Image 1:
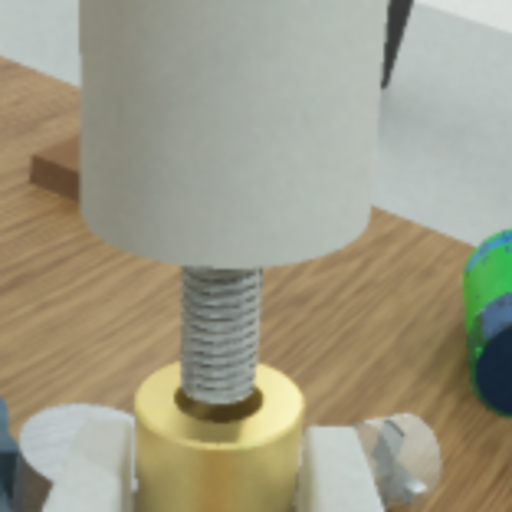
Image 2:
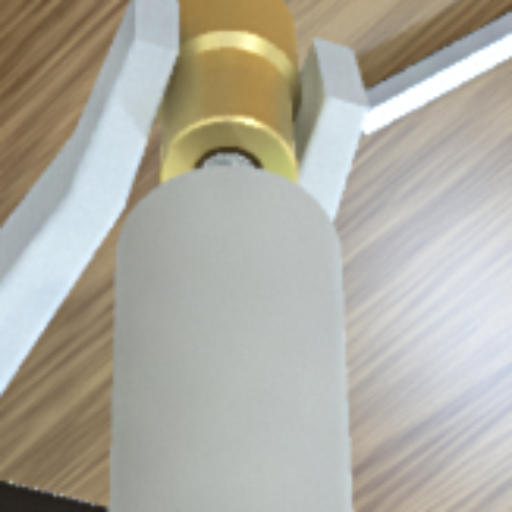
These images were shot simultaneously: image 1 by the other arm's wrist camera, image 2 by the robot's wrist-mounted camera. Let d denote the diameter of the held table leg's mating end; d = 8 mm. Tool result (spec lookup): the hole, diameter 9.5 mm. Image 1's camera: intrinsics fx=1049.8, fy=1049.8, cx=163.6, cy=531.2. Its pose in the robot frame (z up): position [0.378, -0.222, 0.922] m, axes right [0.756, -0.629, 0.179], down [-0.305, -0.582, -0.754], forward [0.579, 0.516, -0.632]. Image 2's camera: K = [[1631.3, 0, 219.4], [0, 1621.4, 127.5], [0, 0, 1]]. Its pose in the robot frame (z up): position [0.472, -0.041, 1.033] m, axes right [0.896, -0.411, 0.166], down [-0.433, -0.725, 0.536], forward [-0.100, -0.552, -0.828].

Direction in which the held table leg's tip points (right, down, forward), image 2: [0.00, -0.49, 0.87]
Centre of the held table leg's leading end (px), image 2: (227, 178)
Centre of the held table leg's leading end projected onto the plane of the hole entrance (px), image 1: (217, 395)
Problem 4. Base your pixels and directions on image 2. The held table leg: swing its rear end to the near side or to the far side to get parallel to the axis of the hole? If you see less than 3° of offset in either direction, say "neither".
neither
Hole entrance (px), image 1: (219, 398)
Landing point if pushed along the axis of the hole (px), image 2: (227, 174)
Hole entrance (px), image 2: (228, 177)
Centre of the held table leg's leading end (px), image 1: (217, 385)
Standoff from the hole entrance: 1 mm
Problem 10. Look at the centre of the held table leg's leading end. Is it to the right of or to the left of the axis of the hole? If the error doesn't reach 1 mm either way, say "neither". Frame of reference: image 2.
neither
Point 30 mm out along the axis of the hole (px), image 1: (231, 97)
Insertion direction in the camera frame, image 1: [0.00, 0.78, 0.63]
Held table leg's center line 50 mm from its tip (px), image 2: (229, 434)
